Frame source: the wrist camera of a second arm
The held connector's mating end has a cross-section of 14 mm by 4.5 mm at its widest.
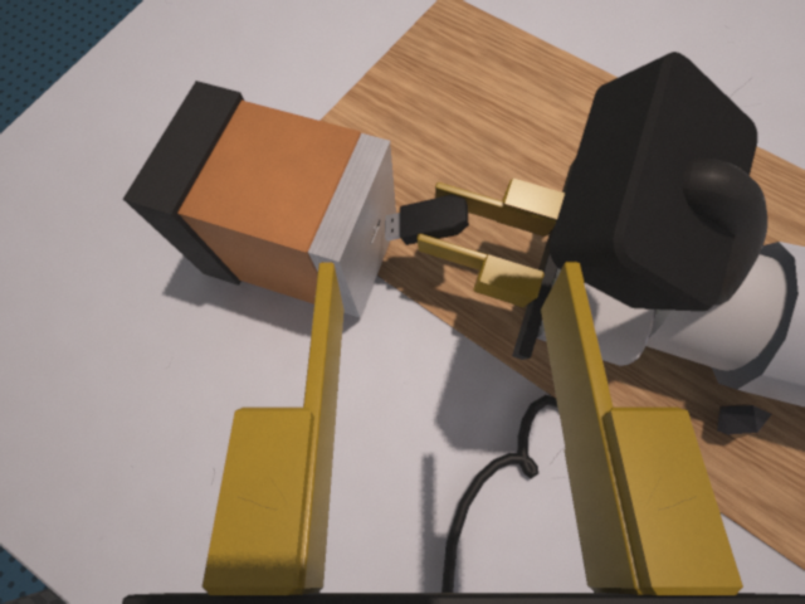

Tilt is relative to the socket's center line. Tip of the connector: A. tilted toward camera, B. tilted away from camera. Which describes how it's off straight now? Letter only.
B
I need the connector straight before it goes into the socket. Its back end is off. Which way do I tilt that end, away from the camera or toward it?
Away from the camera.
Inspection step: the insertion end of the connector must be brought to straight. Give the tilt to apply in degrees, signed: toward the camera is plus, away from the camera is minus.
10°
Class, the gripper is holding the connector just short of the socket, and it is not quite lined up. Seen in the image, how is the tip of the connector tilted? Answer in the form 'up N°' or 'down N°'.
down 26°
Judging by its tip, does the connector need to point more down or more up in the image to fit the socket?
up
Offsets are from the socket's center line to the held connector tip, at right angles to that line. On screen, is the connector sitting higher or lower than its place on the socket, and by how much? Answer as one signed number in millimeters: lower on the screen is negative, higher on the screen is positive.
+3.3 mm
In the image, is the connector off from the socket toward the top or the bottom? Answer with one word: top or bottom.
top
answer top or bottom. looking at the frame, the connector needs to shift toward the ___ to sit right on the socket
bottom
